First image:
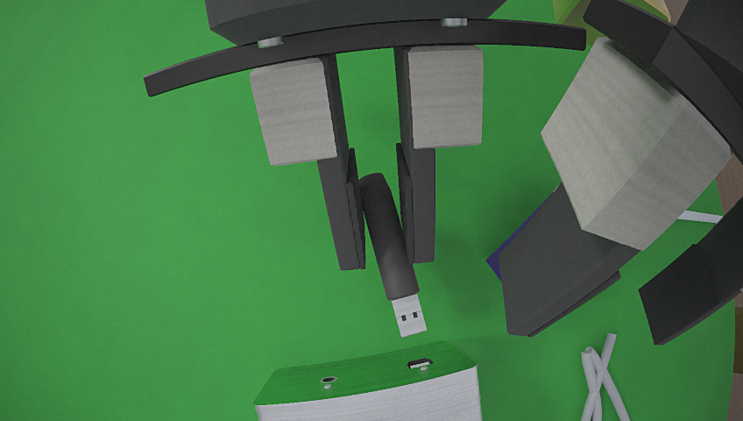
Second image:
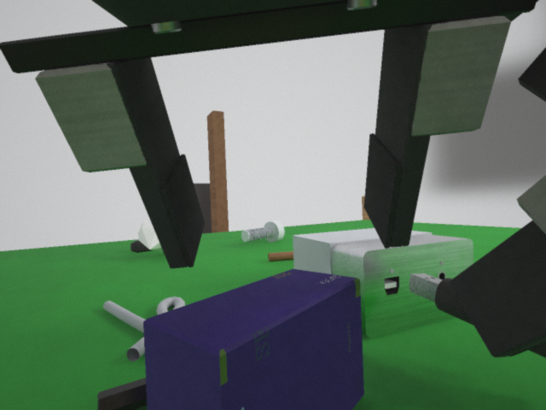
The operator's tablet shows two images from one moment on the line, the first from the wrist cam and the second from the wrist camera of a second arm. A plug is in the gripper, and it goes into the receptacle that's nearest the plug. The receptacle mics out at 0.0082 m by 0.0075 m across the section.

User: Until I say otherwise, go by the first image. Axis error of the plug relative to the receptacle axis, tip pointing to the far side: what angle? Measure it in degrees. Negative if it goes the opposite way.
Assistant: -6

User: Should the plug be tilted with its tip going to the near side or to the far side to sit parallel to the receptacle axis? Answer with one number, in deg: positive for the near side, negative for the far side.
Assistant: -6

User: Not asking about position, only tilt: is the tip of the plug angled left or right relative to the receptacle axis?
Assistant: right

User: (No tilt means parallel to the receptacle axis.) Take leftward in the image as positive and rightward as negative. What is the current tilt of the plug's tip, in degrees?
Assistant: -6°

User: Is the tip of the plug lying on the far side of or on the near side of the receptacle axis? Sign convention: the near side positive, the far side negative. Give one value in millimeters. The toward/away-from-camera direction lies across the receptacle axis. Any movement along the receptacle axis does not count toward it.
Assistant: 4.3

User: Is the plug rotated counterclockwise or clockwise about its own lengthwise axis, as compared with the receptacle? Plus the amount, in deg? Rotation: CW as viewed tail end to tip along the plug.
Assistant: clockwise, 8°
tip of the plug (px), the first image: (413, 332)
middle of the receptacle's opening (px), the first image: (419, 362)
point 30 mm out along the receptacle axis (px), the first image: (404, 275)
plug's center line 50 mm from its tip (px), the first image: (372, 185)
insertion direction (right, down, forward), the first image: [0.17, 0.97, -0.15]
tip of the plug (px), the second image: (415, 282)
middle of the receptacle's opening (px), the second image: (392, 285)
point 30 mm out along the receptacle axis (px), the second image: (456, 307)
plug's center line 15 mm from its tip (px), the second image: (452, 296)
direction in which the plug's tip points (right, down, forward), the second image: [-0.44, -0.11, 0.89]
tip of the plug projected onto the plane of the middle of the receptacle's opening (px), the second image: (393, 275)
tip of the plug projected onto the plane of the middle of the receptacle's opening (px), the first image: (419, 367)
